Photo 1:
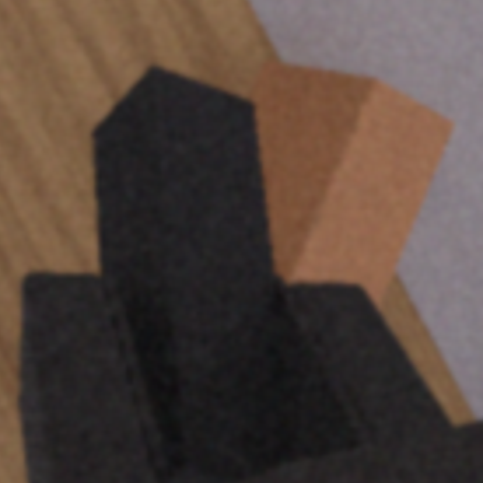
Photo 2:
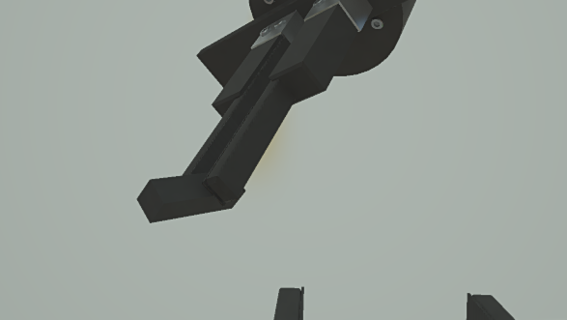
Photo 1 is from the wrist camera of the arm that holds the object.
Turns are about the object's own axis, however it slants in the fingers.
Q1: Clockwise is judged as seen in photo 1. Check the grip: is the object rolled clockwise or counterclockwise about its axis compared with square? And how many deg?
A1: 27° clockwise

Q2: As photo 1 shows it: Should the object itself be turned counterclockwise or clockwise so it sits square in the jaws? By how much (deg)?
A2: 27° counterclockwise

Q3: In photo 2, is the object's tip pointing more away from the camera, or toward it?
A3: Toward

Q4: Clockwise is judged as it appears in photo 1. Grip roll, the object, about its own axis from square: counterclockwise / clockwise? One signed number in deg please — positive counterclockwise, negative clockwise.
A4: -27

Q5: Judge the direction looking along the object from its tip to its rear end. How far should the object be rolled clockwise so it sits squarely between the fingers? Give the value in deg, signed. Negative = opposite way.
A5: 27
